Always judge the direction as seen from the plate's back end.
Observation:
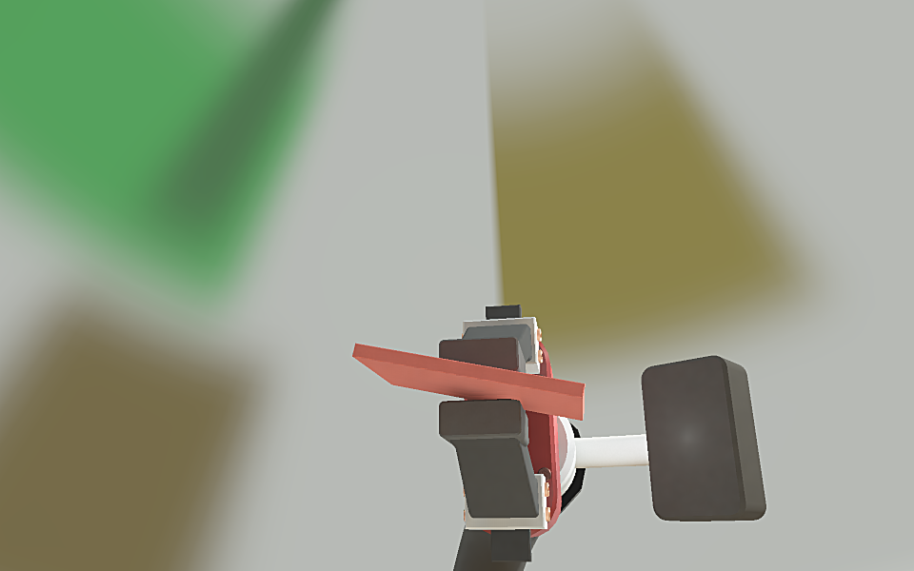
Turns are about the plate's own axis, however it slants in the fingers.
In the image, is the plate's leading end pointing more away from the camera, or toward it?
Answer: toward
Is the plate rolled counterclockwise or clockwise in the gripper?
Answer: counterclockwise
